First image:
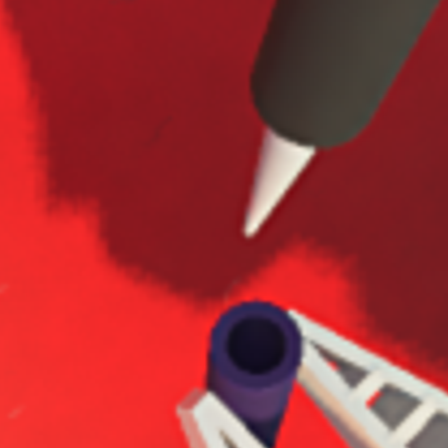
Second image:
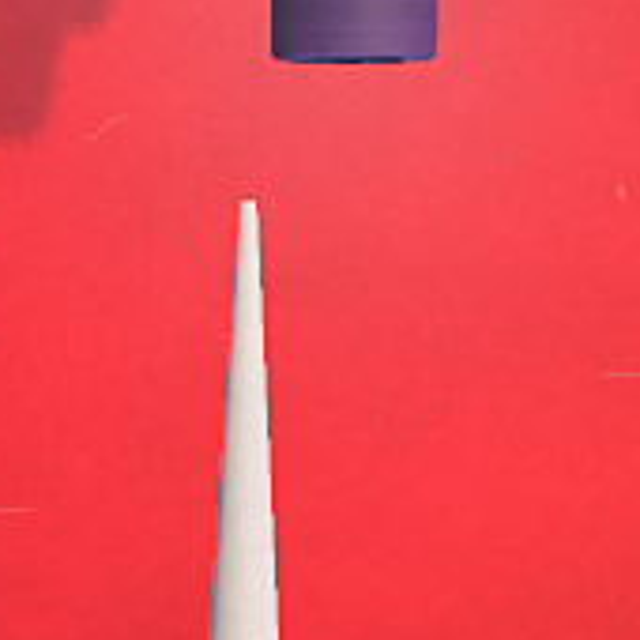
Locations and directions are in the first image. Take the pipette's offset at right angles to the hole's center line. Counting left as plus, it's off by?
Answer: 4.1 mm
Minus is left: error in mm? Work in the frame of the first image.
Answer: -4.1 mm
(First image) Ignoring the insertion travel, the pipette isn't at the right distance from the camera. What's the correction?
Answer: Bring it closer to the camera.
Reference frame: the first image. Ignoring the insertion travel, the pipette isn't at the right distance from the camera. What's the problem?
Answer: It's too far from the camera.
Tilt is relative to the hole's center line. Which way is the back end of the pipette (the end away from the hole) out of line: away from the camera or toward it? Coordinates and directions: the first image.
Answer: Toward it
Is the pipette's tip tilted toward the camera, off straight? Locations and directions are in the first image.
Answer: No.
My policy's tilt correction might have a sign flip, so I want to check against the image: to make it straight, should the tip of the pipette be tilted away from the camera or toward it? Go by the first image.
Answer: The tip should be tilted toward the camera.
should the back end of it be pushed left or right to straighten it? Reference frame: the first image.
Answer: left
